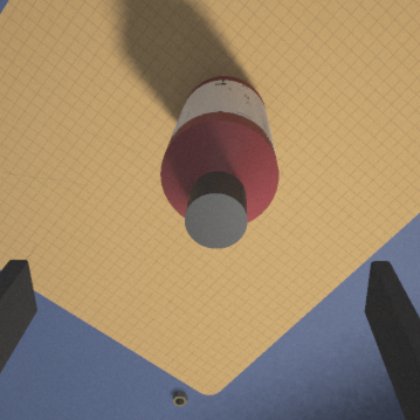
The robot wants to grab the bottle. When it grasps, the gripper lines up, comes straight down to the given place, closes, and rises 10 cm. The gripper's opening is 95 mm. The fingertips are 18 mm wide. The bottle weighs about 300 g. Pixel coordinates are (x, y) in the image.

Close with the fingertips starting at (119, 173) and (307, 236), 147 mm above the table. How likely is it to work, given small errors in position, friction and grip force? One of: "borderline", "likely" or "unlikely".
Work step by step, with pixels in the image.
Way in: clear.
The fingers overlap it by 17 mm from their tips.
Width at the pads: 27 mm
Once gripped, the pads press on it head-on.
Weight: about 300 g
Center of mass: (222, 147), 1 mm horizontally from the middle of where it's gripped
The pads can hold that.
Answer: likely
